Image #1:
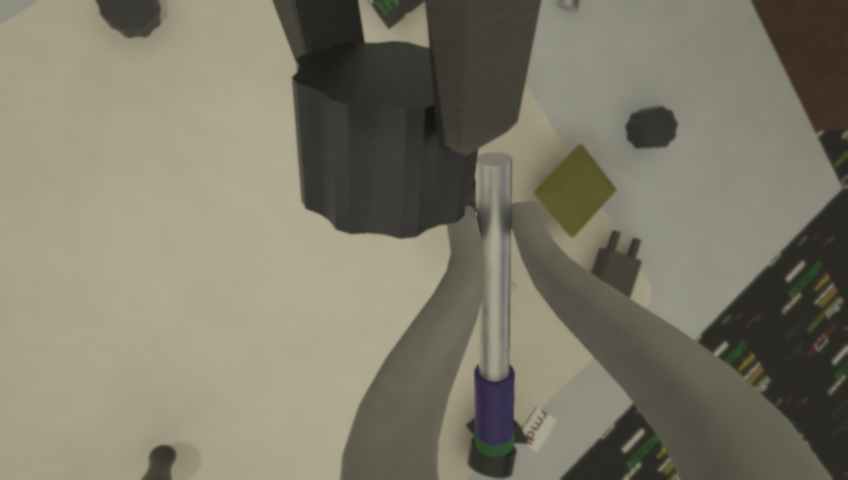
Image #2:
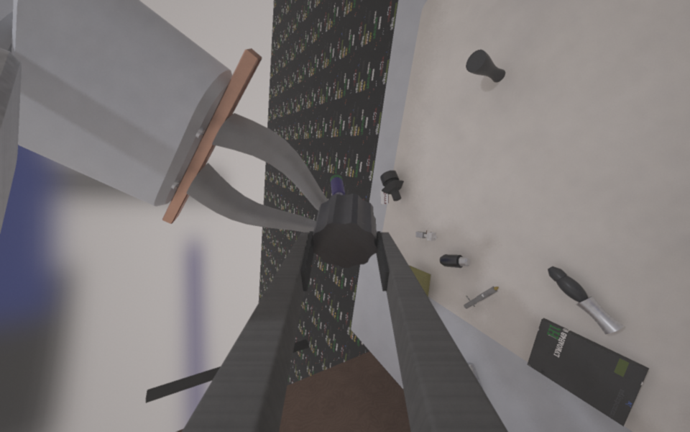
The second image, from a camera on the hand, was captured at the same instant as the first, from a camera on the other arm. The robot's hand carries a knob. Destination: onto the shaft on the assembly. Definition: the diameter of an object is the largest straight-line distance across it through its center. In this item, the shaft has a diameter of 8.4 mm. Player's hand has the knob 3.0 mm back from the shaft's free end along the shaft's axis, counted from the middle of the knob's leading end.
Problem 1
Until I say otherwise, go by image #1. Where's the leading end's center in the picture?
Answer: [387, 190]
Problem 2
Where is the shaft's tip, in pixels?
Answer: [493, 158]
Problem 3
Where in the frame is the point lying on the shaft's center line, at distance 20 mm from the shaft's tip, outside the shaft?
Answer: [493, 69]
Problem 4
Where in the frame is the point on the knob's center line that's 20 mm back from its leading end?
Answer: [389, 91]
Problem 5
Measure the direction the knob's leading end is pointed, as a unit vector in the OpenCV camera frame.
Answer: [-0.06, 0.81, 0.58]
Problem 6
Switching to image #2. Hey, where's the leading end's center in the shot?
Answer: [346, 216]
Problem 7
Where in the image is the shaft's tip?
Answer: [346, 249]
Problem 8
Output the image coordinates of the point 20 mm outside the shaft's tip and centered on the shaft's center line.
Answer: [350, 274]
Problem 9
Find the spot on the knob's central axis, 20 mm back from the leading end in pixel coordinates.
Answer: [344, 241]
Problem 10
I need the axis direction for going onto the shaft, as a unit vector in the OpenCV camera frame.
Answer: [-0.10, -0.63, 0.77]
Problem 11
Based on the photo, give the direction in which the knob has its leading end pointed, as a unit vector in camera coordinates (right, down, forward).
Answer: [0.06, -0.64, 0.77]
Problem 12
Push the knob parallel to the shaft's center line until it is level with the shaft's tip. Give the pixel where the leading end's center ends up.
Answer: [346, 213]
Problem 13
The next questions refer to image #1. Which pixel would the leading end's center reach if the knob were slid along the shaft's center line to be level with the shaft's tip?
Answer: [388, 204]
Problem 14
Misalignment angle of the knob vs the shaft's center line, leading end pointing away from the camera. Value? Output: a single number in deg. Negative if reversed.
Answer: 7
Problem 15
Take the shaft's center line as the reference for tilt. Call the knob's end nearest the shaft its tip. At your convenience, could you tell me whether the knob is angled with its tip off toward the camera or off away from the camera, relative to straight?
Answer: Away
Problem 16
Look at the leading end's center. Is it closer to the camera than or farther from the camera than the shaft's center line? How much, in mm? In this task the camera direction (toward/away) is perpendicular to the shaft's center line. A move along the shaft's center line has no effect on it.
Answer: closer, 21.5 mm
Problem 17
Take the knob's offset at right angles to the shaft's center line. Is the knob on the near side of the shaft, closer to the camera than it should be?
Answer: Yes
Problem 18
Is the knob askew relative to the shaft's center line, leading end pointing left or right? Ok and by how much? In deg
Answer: left, 7 degrees
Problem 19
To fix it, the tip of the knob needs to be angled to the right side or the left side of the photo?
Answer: It needs to be angled to the right side.
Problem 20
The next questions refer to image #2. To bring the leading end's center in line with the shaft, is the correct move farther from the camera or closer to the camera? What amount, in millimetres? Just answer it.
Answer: farther, 31.0 mm
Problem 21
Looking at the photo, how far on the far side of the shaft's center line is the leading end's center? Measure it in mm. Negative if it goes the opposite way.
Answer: -31.0
